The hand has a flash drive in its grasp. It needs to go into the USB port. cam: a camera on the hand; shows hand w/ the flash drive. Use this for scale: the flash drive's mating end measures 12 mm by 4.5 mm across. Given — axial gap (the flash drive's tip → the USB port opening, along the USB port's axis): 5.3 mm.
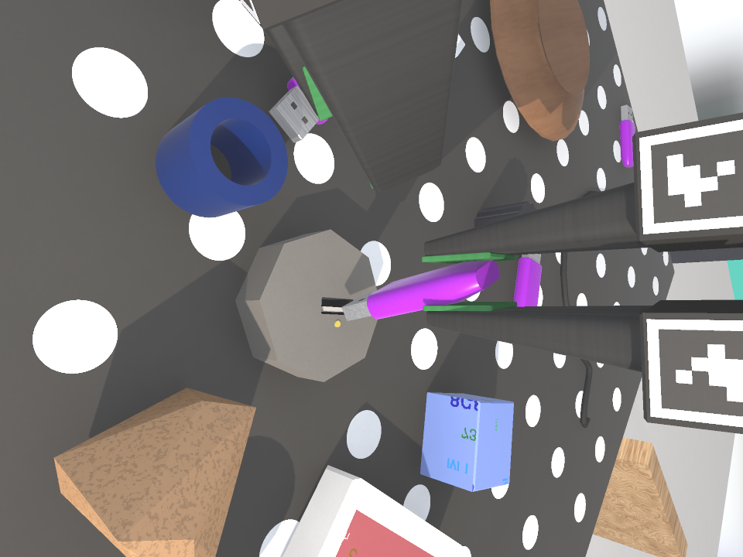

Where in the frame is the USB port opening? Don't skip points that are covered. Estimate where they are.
(337, 306)

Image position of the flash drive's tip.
(357, 306)

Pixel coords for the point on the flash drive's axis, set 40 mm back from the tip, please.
(468, 279)

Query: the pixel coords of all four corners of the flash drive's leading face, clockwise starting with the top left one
(340, 307), (367, 292), (372, 306), (346, 321)

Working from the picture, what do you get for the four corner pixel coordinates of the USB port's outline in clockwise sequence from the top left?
(321, 296), (353, 299), (352, 315), (320, 313)

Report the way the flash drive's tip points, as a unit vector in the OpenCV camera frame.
[-0.68, 0.21, 0.70]

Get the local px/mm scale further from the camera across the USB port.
2.6

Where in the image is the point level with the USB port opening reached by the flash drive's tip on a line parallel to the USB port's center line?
(345, 306)

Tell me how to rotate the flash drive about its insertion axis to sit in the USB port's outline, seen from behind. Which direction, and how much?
Clockwise, 24.6 degrees

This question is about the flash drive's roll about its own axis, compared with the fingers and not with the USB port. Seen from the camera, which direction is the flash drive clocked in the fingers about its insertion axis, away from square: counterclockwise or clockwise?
counterclockwise

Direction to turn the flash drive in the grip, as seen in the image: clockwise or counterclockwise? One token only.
clockwise

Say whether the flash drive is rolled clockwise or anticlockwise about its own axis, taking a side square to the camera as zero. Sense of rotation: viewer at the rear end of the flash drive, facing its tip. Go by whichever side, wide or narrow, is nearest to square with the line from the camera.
Anticlockwise

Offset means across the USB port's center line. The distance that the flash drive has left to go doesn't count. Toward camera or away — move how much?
3 mm toward the camera.

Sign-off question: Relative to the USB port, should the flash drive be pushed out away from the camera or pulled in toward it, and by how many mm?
In toward the camera, 3 mm

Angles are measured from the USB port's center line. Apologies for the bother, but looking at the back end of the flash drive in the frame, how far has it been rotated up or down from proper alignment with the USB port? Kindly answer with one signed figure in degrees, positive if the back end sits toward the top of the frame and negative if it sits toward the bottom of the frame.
+9.5°

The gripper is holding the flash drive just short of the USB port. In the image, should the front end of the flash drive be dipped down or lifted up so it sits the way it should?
up
